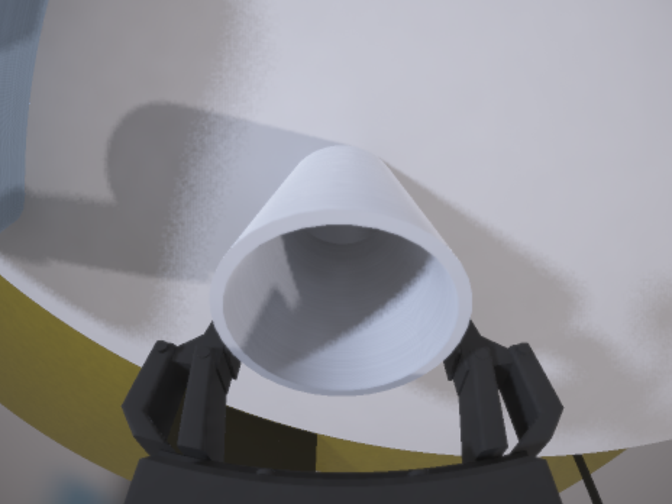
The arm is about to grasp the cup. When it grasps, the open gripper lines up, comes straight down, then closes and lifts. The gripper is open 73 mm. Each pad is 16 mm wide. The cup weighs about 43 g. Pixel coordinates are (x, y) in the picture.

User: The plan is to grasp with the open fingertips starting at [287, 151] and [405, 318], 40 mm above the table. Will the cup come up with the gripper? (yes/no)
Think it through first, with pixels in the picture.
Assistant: Way in: clear.
The fingers overlap it by 30 mm from their tips.
Width at the pads: 62 mm
Once gripped, the pads press on it head-on.
Weight: about 43 g
Center of mass: [341, 243], 5 mm horizontally from the middle of where it's gripped
The pads can hold that.
Answer: yes
